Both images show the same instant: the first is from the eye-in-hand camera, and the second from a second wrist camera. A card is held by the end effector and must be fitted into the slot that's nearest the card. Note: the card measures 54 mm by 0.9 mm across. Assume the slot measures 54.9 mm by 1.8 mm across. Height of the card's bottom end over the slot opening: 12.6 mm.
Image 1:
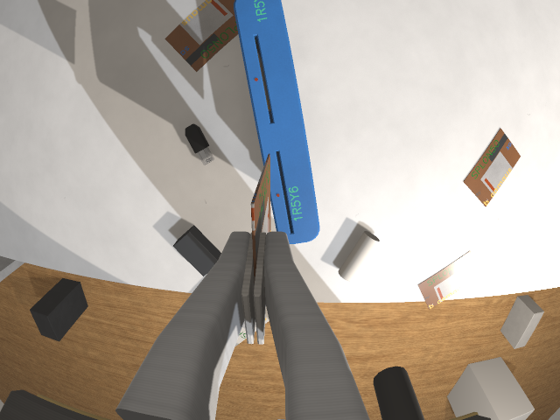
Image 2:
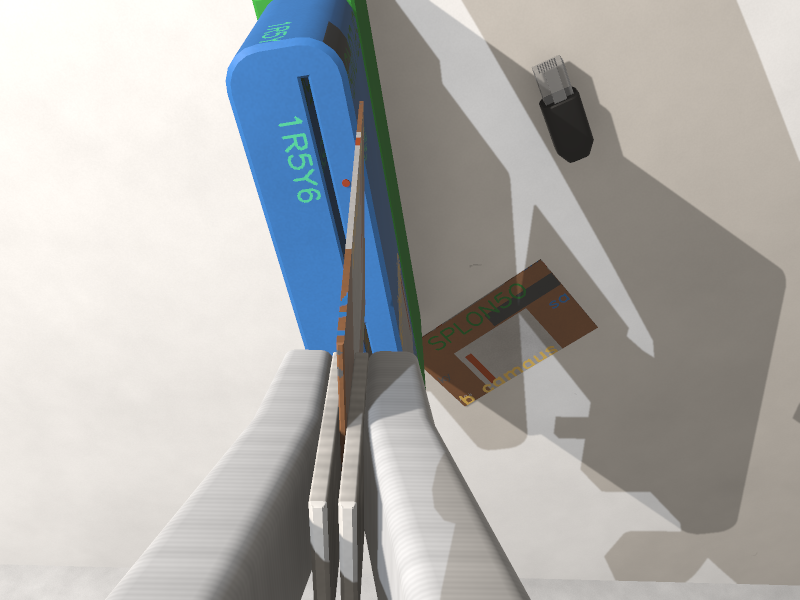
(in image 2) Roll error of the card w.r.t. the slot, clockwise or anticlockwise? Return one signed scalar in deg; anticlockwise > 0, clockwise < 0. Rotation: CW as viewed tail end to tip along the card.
-10

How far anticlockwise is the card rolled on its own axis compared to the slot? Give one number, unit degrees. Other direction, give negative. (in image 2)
-10

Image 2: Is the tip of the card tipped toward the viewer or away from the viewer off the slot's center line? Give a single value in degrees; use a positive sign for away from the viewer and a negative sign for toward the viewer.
1
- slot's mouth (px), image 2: (329, 185)
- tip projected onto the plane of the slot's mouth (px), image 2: (363, 188)

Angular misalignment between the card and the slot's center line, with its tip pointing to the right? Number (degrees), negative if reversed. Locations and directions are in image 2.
0
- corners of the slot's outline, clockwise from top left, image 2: (300, 81), (308, 80), (353, 272), (346, 273)
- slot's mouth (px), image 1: (284, 194)
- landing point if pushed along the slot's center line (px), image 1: (270, 192)
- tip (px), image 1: (269, 198)
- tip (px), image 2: (362, 211)
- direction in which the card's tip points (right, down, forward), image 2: [-0.02, -0.57, 0.82]
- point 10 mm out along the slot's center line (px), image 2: (326, 203)
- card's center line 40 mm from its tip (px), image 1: (265, 226)
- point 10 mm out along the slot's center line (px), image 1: (284, 198)
